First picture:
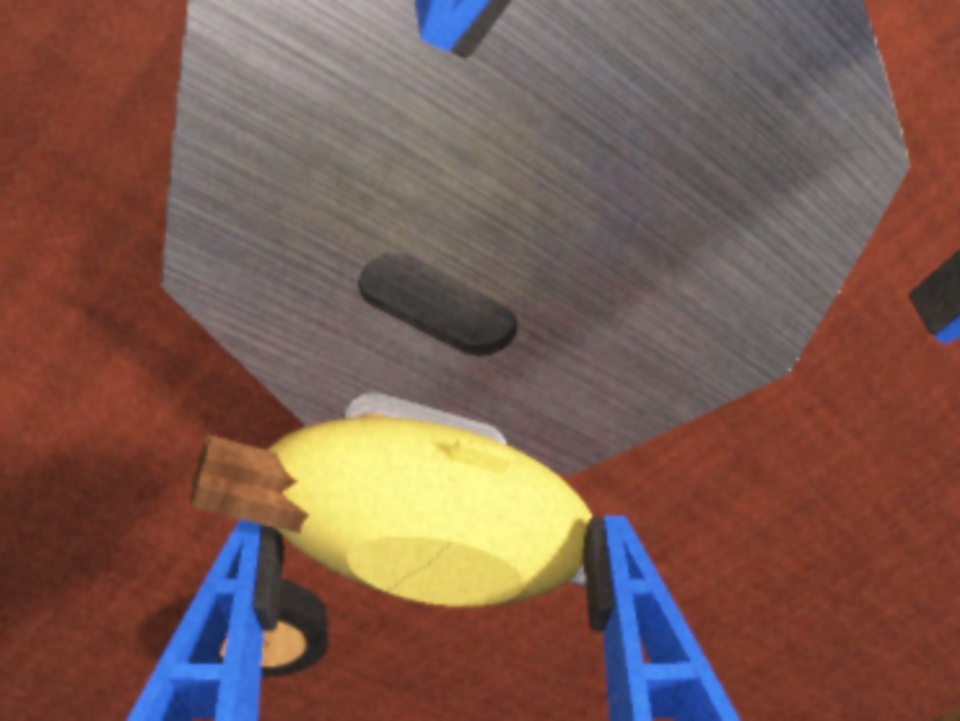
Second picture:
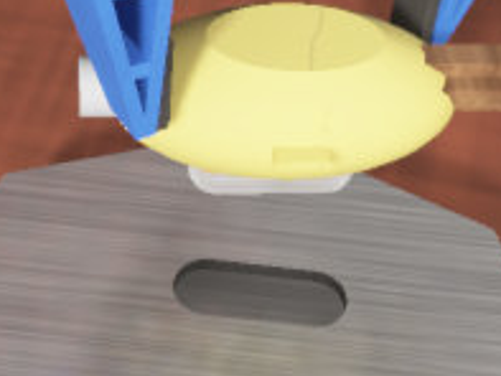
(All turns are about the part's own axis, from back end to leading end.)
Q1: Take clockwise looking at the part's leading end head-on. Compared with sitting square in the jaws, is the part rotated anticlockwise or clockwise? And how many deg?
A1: Anticlockwise, 24°
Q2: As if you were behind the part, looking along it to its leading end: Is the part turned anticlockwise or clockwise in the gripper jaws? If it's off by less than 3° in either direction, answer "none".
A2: Clockwise
